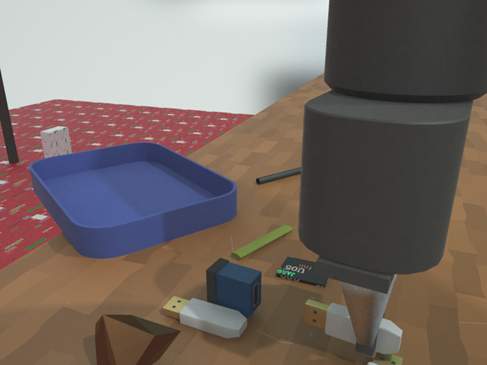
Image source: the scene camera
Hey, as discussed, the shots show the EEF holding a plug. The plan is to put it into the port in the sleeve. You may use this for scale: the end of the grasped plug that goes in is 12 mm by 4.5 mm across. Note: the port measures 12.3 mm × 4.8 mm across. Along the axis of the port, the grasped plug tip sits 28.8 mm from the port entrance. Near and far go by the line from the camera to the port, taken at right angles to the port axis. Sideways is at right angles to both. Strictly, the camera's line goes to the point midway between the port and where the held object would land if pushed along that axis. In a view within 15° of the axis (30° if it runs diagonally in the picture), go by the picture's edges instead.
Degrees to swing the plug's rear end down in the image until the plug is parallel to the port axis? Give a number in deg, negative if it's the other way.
0

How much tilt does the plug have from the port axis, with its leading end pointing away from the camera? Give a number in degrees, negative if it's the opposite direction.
0
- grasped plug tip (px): [305, 310]
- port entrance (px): [256, 294]
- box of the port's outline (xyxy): [253, 282, 258, 305]
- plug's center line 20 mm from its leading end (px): [343, 323]
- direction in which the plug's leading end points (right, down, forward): [-0.88, -0.18, 0.44]
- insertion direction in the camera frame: [-0.88, -0.17, 0.44]
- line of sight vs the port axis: 69°
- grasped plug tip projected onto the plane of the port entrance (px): [256, 294]
